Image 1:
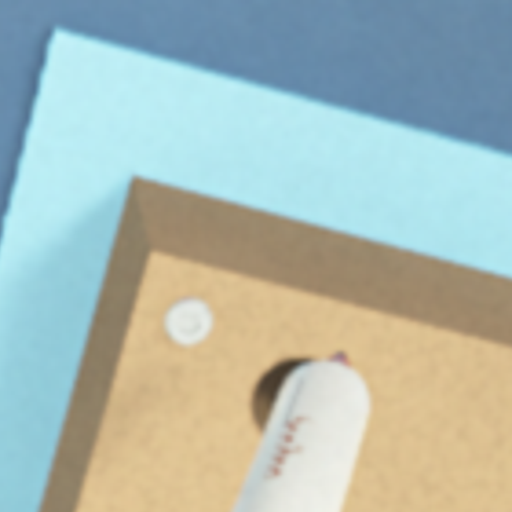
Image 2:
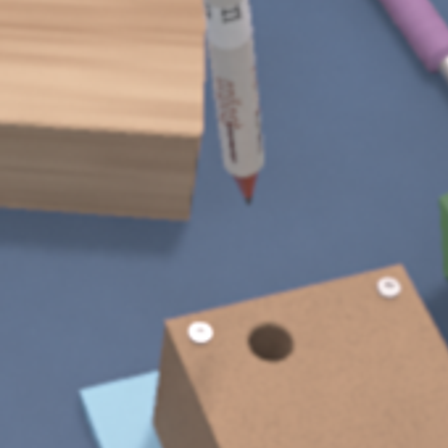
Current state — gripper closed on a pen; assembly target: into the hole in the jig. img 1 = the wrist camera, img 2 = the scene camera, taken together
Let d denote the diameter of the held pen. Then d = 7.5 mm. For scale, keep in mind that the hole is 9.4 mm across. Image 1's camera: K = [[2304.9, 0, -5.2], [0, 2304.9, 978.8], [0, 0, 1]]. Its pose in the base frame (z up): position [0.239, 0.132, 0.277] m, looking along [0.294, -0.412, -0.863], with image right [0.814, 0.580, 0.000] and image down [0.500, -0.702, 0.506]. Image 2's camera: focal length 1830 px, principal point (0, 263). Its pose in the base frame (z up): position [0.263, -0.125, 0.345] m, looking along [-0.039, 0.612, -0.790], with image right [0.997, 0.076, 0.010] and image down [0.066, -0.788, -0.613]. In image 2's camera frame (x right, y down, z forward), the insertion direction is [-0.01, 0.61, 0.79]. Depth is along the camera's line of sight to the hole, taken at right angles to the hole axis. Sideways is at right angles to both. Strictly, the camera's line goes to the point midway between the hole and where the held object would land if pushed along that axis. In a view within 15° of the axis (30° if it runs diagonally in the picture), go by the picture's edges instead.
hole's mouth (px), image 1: (296, 404)
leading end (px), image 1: (341, 355)
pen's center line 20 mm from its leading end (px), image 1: (318, 421)
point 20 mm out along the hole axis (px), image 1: (320, 464)
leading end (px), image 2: (248, 203)
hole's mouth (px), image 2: (271, 342)
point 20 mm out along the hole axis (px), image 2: (284, 282)
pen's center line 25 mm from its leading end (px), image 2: (240, 130)
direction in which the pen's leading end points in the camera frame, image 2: [0.18, 0.50, 0.85]
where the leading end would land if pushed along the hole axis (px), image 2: (231, 297)
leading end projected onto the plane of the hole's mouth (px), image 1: (302, 272)

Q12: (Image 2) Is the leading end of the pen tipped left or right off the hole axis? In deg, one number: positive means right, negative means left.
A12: 9

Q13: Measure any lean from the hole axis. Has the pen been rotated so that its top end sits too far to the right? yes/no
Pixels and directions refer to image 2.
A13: no

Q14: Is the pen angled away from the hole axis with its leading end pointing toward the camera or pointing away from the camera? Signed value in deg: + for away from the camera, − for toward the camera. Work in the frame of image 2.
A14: 9

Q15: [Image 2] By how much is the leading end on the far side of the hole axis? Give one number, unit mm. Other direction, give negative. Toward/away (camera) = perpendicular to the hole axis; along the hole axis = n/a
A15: 9.2

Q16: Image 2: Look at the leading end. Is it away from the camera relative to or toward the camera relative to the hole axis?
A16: away
